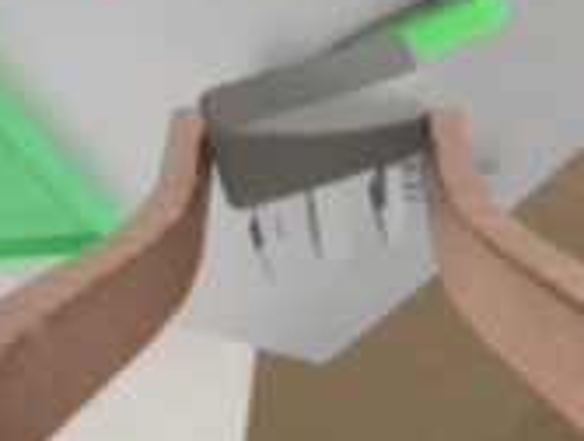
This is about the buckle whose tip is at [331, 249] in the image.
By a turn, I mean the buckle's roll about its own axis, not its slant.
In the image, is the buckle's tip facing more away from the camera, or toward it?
Away

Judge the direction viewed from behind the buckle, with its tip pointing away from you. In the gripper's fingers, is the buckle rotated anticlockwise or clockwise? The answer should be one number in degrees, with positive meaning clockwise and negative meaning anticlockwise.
-18.2

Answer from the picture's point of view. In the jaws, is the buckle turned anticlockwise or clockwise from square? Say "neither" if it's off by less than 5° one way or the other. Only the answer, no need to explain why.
Anticlockwise

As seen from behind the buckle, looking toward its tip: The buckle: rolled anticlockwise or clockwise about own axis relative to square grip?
Anticlockwise
